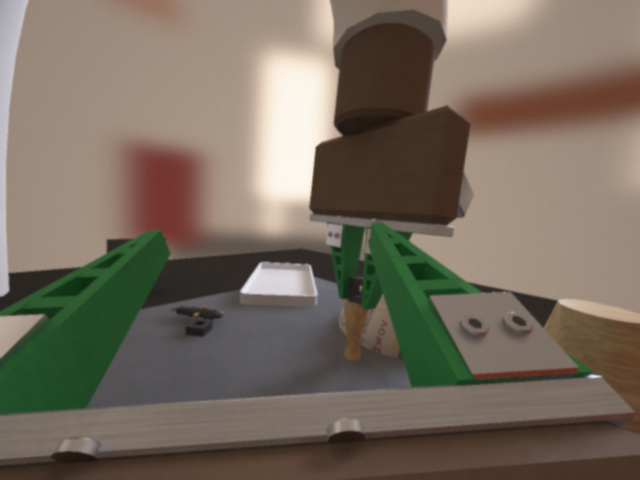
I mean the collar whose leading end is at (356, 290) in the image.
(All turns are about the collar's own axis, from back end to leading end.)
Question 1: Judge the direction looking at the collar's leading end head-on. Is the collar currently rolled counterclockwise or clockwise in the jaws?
Counterclockwise
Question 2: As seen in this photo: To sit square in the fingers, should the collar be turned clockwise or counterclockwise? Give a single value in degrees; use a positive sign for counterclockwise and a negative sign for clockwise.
-8
